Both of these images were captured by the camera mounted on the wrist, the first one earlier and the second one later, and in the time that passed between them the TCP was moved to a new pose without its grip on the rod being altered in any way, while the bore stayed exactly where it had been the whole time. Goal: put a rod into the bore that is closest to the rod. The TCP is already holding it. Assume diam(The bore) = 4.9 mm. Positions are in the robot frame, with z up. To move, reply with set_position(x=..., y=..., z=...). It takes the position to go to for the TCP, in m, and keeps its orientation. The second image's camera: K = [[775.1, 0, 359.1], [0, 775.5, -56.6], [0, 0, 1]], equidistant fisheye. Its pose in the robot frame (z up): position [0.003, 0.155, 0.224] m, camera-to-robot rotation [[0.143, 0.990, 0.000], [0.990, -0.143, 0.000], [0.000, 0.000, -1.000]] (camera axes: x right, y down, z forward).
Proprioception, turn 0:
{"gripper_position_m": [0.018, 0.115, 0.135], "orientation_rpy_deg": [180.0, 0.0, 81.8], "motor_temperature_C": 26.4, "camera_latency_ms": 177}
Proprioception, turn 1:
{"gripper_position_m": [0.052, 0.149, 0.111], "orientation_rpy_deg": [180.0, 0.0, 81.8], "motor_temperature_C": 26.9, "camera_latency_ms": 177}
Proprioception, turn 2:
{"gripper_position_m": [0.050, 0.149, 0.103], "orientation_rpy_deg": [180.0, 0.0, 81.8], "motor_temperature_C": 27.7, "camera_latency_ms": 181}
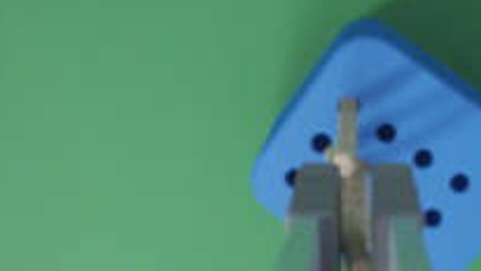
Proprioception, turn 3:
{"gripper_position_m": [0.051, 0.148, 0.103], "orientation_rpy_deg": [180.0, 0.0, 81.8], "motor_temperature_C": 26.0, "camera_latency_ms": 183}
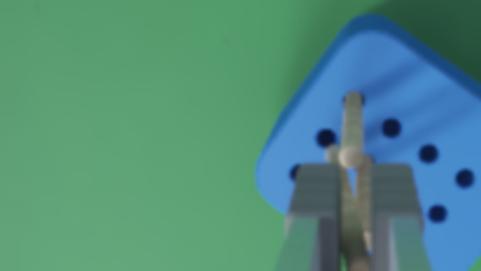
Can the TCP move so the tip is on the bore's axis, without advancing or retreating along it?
set_position(x=0.048, y=0.147, z=0.103)
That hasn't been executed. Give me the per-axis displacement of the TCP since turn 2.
[0.001, -0.001, 0.000]
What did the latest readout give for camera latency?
183 ms
